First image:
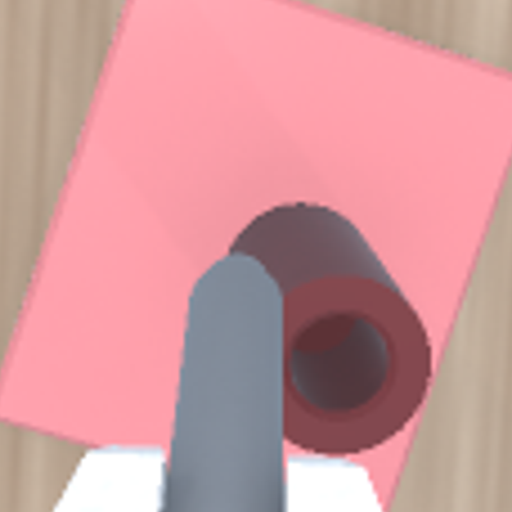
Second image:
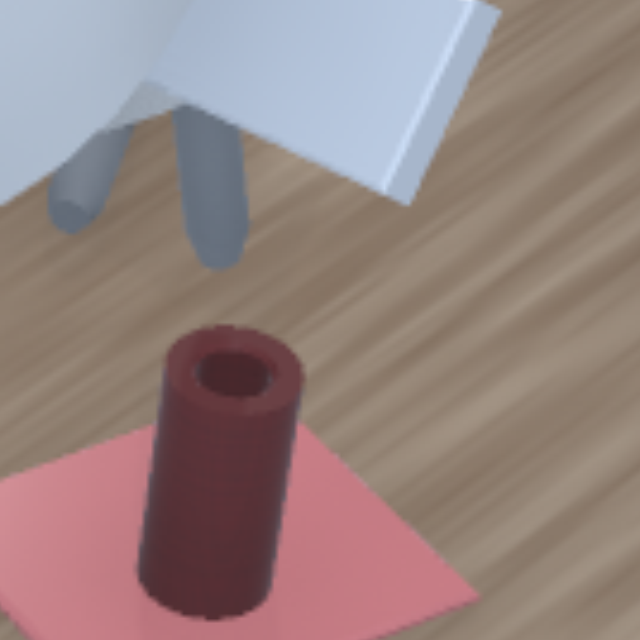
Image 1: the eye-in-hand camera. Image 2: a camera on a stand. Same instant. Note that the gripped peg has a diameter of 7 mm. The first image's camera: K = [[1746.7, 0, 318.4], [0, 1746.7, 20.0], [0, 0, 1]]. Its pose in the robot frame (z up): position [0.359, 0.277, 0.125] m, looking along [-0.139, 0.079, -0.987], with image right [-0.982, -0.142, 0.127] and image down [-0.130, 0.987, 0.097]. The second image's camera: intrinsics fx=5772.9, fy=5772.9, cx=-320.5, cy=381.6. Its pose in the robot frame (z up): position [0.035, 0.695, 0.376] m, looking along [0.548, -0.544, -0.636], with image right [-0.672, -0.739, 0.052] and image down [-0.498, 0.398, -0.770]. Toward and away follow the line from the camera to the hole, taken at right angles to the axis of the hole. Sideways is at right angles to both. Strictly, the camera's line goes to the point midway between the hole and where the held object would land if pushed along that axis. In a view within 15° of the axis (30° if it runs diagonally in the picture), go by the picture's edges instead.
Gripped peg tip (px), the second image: [220, 254]
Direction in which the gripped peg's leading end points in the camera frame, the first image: [-0.02, -0.27, 0.96]
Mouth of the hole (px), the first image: [340, 365]
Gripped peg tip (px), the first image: [237, 282]
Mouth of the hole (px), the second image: [234, 369]
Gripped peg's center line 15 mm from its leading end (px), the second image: [209, 150]
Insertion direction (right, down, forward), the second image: [-0.05, 0.77, 0.64]
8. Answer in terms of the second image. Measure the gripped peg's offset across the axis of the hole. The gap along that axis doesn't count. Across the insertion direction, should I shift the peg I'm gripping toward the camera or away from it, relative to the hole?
I should shift it toward the camera.
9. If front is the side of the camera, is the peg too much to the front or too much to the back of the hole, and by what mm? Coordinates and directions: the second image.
Too much to the back, 12 mm.
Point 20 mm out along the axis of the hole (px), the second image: [256, 222]
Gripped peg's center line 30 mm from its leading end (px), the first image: [224, 486]
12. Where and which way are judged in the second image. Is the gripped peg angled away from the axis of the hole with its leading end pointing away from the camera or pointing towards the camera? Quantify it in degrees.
Away, 5.5°
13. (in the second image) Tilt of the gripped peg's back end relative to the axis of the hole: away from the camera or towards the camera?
Towards
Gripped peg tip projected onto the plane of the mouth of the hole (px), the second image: [214, 297]
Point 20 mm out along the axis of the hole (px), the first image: [380, 449]
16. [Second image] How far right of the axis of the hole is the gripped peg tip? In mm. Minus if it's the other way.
-3
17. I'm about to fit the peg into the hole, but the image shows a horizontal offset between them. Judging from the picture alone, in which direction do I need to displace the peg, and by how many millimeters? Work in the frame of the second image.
Right, 3 mm.
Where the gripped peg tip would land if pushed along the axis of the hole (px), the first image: [231, 264]
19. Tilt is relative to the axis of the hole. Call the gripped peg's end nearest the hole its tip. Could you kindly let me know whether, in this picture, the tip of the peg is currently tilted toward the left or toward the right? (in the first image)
The tip is tilted toward the right.
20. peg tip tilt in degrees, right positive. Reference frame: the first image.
9.3
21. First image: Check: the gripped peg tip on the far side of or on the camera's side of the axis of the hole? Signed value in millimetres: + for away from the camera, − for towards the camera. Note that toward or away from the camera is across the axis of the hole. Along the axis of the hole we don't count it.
-11
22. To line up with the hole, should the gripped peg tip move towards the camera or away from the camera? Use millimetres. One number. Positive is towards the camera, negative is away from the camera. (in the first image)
-11
